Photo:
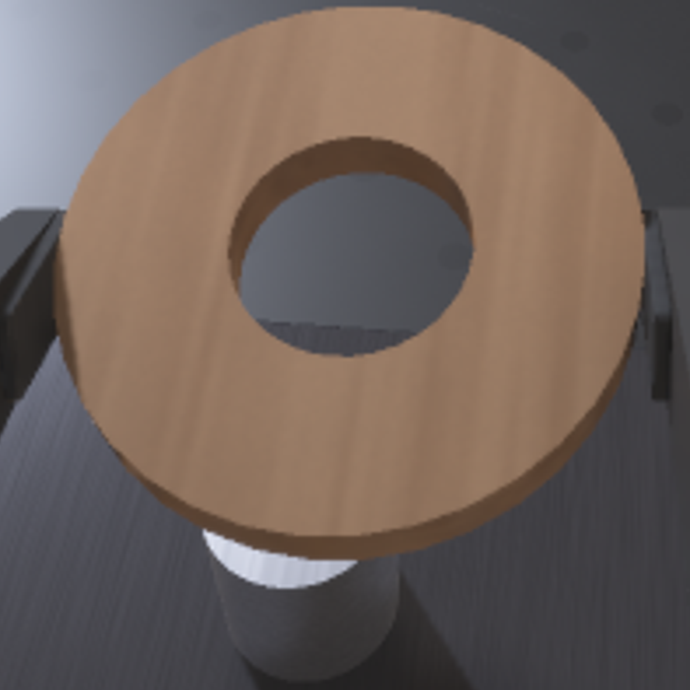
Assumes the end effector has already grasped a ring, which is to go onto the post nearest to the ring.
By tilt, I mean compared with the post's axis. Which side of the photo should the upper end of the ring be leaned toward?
The right.
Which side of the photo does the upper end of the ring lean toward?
The left.
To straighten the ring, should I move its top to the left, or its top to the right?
Top to the right
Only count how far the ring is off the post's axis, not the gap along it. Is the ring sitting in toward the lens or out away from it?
in
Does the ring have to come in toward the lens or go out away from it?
out
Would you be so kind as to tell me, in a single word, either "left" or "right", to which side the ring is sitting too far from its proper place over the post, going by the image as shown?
right
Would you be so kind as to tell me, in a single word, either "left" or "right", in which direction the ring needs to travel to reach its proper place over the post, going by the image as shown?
left
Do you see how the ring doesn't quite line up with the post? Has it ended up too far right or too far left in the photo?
It's ended up too far right.
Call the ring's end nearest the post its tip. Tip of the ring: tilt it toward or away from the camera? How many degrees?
Toward, 10.3°
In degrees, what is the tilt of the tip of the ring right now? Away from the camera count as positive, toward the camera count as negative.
+10.3°
